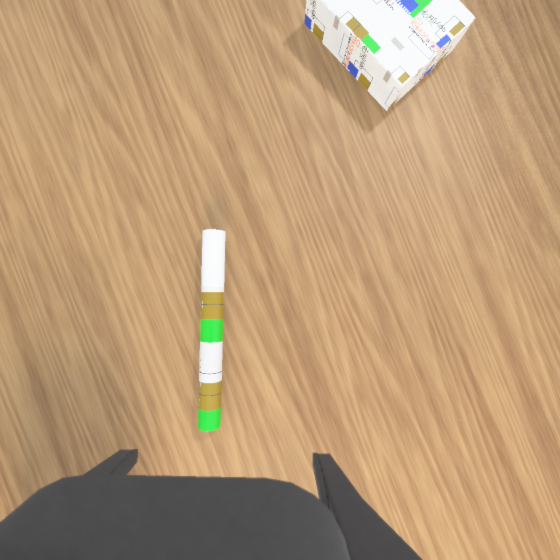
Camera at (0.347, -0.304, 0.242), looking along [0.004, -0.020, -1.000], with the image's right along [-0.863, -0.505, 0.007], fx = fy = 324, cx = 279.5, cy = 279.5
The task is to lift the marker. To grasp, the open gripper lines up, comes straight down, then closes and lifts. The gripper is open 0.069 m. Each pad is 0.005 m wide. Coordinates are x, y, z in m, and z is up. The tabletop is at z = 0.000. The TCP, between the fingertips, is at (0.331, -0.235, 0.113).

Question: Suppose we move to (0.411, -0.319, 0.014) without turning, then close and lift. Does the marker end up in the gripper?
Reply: No.
